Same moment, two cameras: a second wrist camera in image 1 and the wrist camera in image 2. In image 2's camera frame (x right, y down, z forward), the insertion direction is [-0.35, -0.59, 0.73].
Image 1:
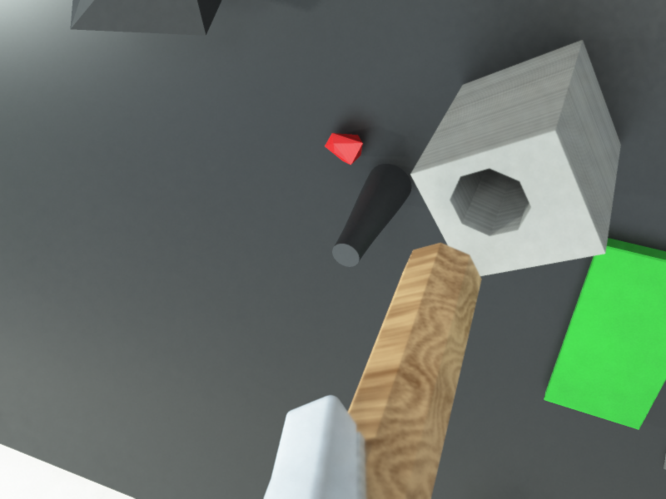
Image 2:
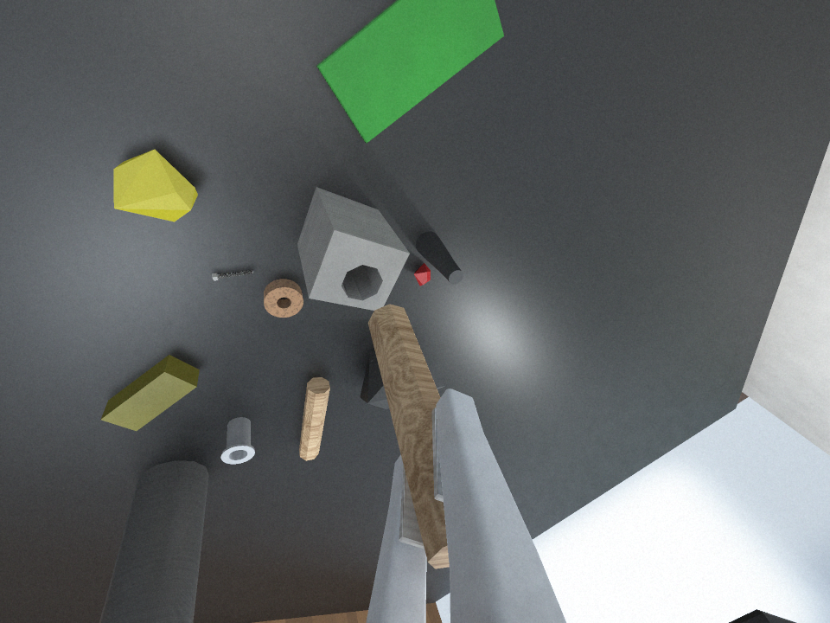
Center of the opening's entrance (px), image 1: (489, 203)
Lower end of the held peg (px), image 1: (441, 275)
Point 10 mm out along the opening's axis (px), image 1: (482, 222)
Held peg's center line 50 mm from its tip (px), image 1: (396, 420)
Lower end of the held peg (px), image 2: (388, 320)
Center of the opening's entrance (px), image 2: (362, 283)
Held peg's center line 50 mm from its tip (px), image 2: (414, 400)
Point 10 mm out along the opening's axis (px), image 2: (366, 293)
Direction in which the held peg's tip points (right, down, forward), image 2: [-0.26, -0.59, 0.77]
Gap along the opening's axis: 32 mm
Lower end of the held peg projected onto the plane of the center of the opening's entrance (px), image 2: (371, 285)
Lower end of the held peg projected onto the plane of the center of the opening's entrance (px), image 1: (470, 207)
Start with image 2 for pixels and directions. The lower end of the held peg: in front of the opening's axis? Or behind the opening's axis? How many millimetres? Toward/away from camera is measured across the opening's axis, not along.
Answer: Behind, 4 mm
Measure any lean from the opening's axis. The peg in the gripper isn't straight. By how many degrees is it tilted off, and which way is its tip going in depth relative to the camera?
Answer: 3°, tip away from the camera
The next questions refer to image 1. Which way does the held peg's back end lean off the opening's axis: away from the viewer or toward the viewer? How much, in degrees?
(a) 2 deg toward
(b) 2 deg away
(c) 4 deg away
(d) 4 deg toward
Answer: d
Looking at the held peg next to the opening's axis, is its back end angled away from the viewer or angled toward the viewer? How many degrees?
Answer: Toward, 4 deg
